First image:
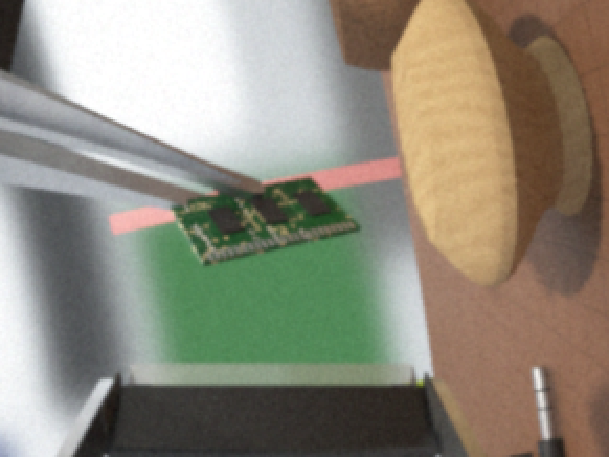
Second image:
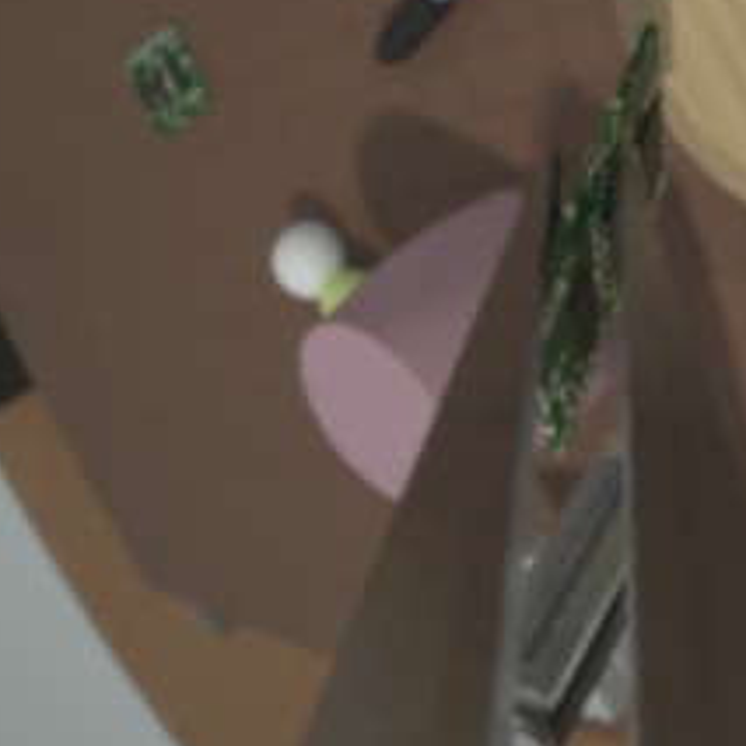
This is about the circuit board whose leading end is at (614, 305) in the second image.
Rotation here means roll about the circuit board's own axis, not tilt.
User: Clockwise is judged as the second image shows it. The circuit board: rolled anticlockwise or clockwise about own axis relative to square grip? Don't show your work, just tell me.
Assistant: Clockwise

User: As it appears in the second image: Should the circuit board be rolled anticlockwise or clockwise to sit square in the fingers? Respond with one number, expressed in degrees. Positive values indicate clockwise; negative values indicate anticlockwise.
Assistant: -18.4

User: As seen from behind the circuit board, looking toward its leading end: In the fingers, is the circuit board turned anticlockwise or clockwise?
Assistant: Clockwise

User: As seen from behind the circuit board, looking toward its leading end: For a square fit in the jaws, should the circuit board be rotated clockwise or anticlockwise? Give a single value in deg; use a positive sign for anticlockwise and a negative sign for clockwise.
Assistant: 18.4
